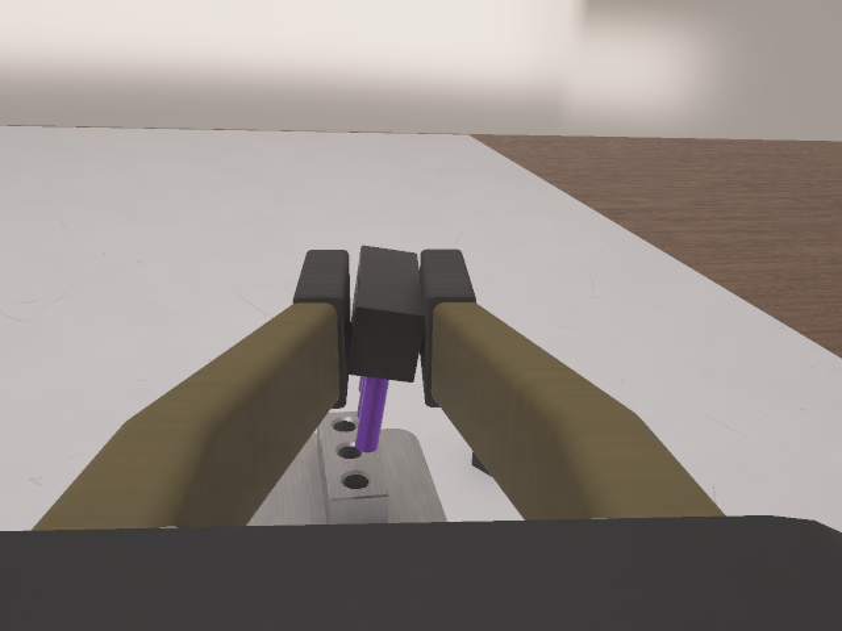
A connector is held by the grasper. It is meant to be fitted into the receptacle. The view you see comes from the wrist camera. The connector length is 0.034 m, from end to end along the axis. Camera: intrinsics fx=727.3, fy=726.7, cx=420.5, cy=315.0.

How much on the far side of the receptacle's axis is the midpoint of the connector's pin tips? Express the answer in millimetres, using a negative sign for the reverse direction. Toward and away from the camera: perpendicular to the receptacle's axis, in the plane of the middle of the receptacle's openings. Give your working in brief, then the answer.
Lower end at (367, 416), receptacle at (350, 450)
Gap along the axis ≈ 17.7 mm
Pushed straight in, it lands at (364, 481)
Its miss has a component of 31.3 px toward the camera
Scale that way ≈ 2.45 px/mm
Offset = 31.3 / 2.45 = 12.8 mm
Answer: -12.8
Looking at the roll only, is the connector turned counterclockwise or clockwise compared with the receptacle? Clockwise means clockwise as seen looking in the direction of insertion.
clockwise
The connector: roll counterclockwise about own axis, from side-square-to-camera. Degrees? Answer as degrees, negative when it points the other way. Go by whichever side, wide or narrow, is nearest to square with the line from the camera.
4
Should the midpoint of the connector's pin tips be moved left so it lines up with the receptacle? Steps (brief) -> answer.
Lower end at (367, 416), receptacle at (350, 450)
Gap along the axis ≈ 17.7 mm
Pushed straight in, it lands at (364, 481)
Its miss has a component of 15.8 px right
Scale that way ≈ 4.17 px/mm
Offset = 15.8 / 4.17 = 3.8 mm
Answer: yes
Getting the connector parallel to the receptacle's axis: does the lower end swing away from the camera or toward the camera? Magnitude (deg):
away, 1°
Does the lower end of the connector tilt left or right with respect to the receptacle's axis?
left
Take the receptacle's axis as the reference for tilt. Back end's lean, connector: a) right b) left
a
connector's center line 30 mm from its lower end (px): (387, 292)
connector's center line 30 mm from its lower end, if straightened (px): (371, 291)
